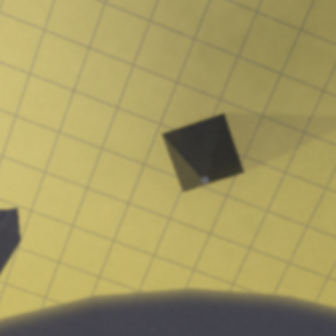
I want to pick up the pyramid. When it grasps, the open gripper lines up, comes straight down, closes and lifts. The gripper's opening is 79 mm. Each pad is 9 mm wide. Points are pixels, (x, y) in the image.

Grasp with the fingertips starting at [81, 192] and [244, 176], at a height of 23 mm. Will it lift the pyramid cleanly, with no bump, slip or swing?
Yes.
